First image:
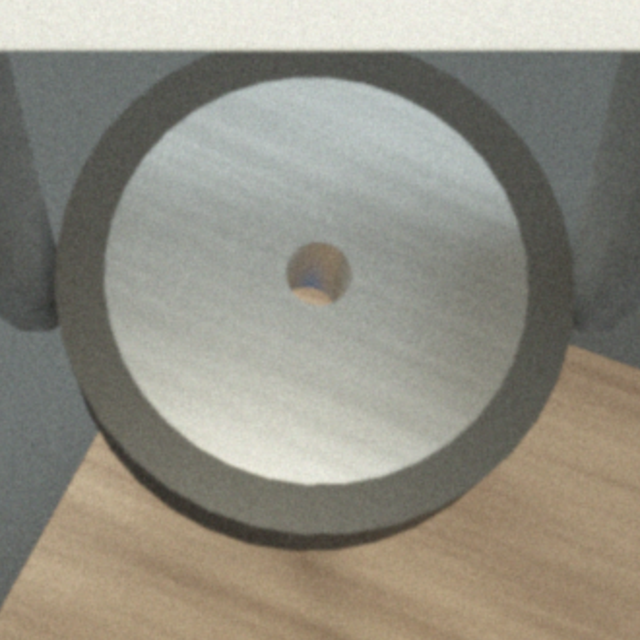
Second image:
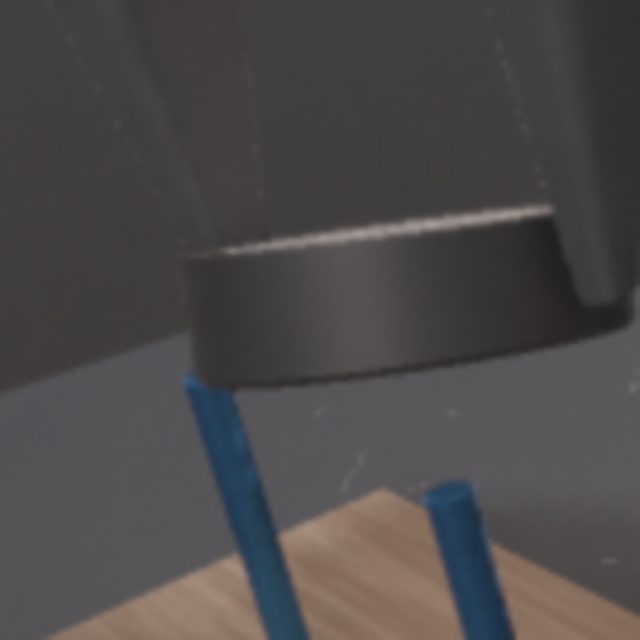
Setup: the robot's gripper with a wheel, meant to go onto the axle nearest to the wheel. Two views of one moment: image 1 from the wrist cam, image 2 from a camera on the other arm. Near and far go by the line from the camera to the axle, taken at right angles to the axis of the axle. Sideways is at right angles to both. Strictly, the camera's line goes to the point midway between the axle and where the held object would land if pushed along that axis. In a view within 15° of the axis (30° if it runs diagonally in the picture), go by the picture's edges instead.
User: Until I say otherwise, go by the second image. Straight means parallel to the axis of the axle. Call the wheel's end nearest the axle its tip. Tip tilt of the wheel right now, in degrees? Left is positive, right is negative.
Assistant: +7.0°

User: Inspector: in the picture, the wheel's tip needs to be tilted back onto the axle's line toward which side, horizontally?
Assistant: Right

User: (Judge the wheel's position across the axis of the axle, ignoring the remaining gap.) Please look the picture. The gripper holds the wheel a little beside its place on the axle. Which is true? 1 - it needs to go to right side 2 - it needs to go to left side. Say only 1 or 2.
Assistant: 2

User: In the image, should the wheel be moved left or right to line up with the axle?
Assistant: Left

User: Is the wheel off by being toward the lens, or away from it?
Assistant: Away from the lens, 3 mm.

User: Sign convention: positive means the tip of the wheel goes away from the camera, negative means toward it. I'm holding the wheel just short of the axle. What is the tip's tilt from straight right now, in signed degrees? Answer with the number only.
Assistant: -14.0

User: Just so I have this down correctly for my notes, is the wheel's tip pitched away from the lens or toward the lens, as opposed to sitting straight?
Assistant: Toward

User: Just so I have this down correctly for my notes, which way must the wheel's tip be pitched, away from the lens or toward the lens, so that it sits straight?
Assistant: Away
